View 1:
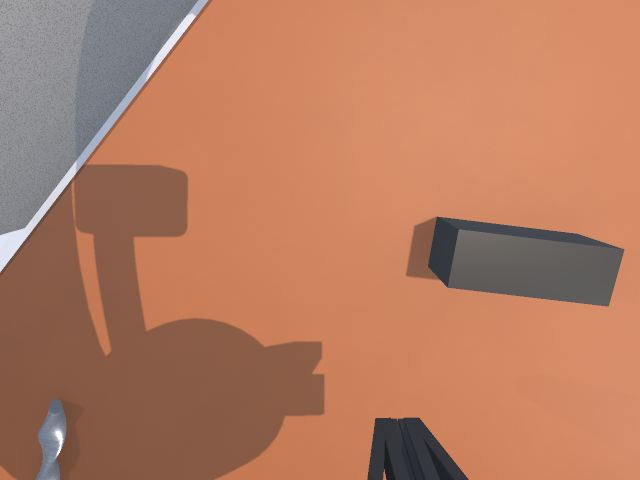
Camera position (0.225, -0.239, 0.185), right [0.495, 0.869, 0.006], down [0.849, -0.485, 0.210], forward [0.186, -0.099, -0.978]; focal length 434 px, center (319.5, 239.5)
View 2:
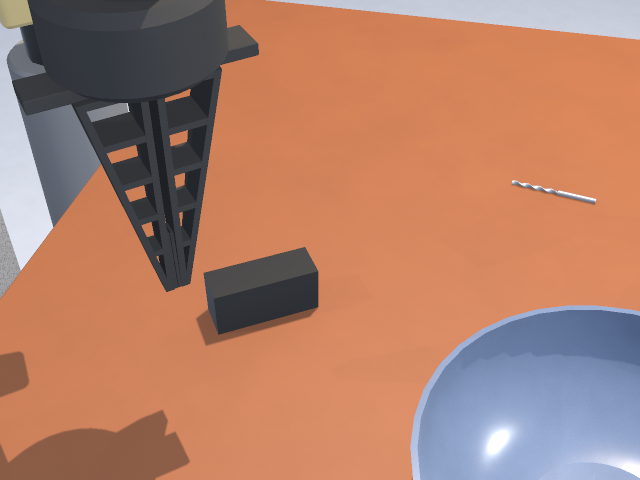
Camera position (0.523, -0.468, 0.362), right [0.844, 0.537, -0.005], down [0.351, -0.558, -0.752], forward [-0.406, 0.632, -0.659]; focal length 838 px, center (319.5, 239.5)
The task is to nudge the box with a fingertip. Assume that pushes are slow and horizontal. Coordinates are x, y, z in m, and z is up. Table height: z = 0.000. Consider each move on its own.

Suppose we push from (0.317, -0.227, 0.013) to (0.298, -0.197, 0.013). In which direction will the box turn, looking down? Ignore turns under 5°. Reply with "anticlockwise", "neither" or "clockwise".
clockwise

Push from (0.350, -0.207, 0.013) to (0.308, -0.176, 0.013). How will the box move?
It slides, and turns counterclockwise by about 35° (seen from above).

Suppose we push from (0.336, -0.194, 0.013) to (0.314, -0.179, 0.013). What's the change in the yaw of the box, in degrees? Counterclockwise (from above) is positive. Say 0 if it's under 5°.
24

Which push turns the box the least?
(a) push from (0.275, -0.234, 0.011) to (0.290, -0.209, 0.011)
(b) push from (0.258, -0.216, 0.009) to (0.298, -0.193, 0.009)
(a)

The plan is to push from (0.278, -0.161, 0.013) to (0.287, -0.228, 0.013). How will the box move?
It slides, and turns counterclockwise by about 30° (seen from above).

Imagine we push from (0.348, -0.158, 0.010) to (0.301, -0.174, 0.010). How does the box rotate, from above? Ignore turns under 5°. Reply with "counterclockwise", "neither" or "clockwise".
counterclockwise

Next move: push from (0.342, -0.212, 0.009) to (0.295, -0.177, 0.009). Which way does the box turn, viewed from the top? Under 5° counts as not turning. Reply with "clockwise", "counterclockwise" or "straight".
counterclockwise
